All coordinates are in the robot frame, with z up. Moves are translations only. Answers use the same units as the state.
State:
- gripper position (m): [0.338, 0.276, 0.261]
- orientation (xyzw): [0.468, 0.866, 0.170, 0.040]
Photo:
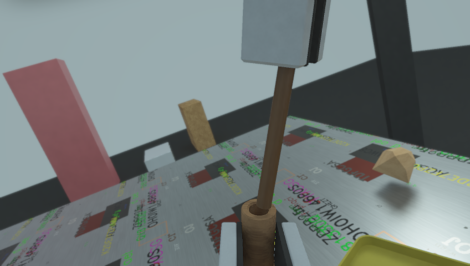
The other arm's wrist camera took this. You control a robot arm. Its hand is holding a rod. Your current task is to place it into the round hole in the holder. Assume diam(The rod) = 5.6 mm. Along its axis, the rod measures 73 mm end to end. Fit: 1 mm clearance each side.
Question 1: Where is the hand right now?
[0.338, 0.276, 0.261]
